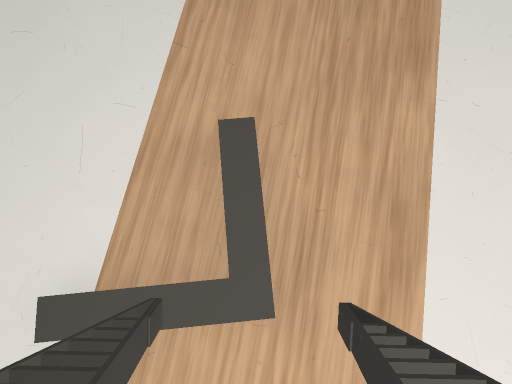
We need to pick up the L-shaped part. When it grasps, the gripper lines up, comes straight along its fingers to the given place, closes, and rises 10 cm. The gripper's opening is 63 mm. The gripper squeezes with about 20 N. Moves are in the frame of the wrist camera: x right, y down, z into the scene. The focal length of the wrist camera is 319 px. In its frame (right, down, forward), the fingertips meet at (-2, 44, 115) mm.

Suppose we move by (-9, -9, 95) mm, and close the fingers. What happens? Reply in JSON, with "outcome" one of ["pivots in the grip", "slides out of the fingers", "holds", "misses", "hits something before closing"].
{"outcome": "holds"}

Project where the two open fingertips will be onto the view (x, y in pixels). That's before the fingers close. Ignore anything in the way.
(190, 244) and (286, 246)

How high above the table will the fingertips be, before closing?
9 mm

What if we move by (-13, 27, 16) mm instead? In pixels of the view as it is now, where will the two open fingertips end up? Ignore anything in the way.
(142, 363) and (296, 366)

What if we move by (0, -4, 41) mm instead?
(187, 272) and (316, 275)
